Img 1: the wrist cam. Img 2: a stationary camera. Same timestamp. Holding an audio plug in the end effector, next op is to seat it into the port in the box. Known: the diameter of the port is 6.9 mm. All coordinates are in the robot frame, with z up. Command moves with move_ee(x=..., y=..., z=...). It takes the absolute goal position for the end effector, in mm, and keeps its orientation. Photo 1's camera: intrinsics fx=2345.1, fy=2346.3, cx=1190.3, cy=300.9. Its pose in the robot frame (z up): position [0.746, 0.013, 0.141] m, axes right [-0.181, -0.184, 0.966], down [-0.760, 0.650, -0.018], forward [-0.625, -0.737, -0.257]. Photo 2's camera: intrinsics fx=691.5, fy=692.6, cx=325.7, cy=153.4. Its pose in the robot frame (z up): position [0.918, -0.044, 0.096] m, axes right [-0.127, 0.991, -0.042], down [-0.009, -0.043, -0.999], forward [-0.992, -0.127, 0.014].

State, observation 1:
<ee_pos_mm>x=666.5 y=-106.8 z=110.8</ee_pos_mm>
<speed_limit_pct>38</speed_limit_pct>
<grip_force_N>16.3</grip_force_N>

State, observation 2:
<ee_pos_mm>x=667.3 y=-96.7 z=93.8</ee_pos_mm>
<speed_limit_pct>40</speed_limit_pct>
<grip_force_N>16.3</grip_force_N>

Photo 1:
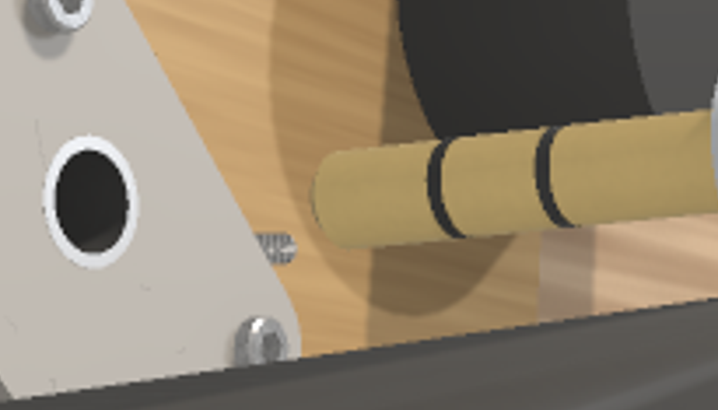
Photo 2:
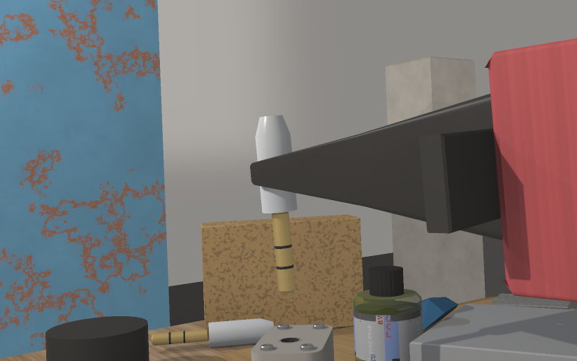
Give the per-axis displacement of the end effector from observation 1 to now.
x=0.8 y=10.1 z=-17.0
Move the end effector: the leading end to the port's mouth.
move_ee(x=668.3, y=-96.3, z=76.4)
